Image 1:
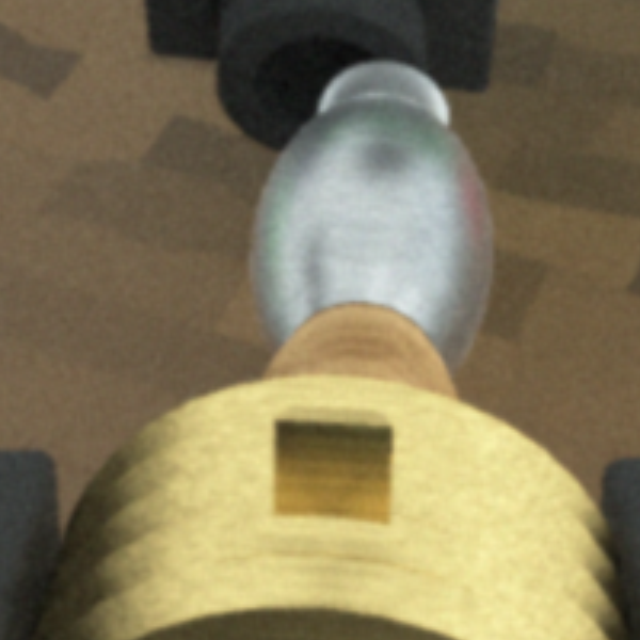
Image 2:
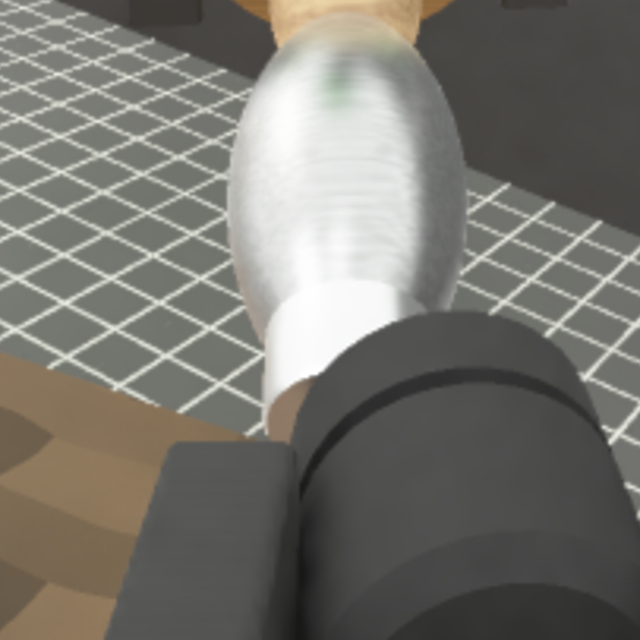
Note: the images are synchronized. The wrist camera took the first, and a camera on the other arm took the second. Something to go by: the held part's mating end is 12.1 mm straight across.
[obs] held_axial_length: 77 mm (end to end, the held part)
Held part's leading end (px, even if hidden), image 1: (383, 118)
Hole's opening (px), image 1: (321, 88)
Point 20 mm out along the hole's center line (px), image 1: (318, 250)
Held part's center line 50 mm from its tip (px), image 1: (352, 468)
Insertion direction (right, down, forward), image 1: [0.02, -0.65, 0.76]
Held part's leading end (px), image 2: (351, 422)
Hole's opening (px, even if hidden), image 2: (443, 442)
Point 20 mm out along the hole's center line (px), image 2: (410, 293)
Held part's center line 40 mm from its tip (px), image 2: (346, 54)
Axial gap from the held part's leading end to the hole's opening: 3.7 mm
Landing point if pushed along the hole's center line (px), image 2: (355, 454)
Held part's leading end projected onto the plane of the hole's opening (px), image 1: (382, 91)

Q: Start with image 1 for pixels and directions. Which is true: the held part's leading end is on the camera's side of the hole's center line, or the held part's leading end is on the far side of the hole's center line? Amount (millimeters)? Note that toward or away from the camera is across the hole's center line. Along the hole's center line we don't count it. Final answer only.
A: Far side, 0.4 mm

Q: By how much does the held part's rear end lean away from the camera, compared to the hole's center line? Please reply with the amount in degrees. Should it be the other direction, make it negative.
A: -19

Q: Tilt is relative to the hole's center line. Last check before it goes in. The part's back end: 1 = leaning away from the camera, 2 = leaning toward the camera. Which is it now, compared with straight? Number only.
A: 2

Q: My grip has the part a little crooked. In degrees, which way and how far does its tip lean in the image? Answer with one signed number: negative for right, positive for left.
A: -4°

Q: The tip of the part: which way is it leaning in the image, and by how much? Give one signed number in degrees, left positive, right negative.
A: -4°

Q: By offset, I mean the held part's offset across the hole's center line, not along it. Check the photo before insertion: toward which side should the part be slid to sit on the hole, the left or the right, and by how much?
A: The left, 5.9 mm

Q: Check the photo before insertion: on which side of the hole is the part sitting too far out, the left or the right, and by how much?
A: The right, 5.9 mm

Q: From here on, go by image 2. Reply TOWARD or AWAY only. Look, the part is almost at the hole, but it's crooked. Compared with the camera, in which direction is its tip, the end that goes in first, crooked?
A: AWAY

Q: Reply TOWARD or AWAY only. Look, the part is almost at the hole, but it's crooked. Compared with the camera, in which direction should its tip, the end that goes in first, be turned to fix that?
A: TOWARD
